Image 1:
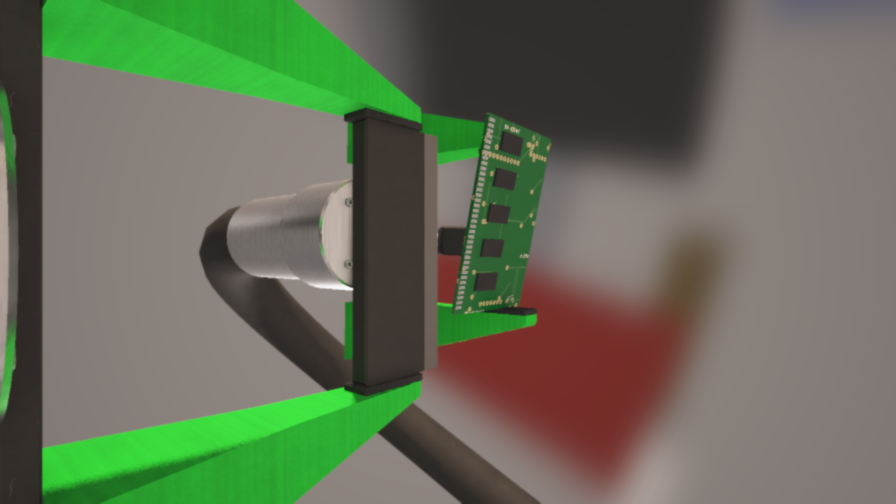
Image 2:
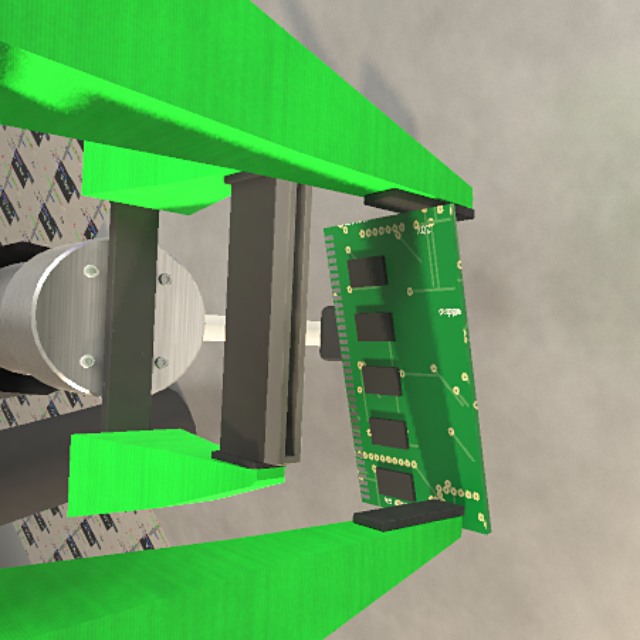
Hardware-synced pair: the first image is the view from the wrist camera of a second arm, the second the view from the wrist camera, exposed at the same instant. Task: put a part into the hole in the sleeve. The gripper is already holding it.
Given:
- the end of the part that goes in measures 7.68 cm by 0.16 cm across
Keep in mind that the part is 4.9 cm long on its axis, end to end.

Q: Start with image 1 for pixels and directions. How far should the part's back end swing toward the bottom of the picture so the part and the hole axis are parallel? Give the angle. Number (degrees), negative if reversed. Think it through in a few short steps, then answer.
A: Leading end at (469, 216)
30 mm back along its center line: (511, 221)
If it were straight, that would be at (513, 220)
The difference has a component of 1.3 px toward the bottom of the picture
At about 2.36 px/mm, that's 1.3 / 2.36 = 0.6 mm
Its back end leans asin(0.6 / 30) = 1° that way, so its leading end points toward the top of the picture
Answer: -1
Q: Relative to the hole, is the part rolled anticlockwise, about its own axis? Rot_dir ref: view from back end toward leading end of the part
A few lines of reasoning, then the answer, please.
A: Across its leading end, its midline runs from (452, 310) to (487, 117)
Matched to the hole, that would run from (468, 313) to (470, 118)
So it's rolled about 12° anticlockwise
Answer: yes
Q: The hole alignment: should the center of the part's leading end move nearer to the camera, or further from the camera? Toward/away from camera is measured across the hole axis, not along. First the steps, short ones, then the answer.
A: Leading end at (469, 216), hole at (430, 251)
Gap along the axis ≈ 13.8 mm
Pushed straight in, it lands at (445, 213)
Its miss has a component of 13.0 px nearer to the camera
Scale that way ≈ 2.06 px/mm
Offset = 13.0 / 2.06 = 6.3 mm
Answer: further
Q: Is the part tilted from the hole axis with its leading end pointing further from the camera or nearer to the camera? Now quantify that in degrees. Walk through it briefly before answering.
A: Leading end at (469, 216)
30 mm back along its center line: (511, 221)
If it were straight, that would be at (513, 220)
The difference has a component of 1.8 px further from the camera
At about 1.98 px/mm, that's 1.8 / 1.98 = 0.9 mm
Its back end leans asin(0.9 / 30) = 2° that way, so its leading end points nearer to the camera
Answer: nearer, 2 degrees
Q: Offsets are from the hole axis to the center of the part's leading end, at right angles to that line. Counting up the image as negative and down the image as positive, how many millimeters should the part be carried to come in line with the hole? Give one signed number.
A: +13.9 mm
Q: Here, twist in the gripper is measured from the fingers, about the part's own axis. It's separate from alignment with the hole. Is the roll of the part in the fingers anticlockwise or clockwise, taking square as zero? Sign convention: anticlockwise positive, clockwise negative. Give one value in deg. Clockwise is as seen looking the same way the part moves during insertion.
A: 12
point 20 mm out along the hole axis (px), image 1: (465, 251)
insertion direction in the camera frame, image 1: [-0.66, 0.00, -0.75]
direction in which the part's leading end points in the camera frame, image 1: [-0.63, -0.02, -0.77]
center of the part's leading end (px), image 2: (345, 368)
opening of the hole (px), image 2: (296, 318)
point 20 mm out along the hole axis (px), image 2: (339, 318)
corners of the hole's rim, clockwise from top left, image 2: (297, 180), (306, 182), (294, 454), (285, 455)
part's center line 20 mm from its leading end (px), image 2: (391, 370)
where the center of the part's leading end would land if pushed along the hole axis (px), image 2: (315, 366)
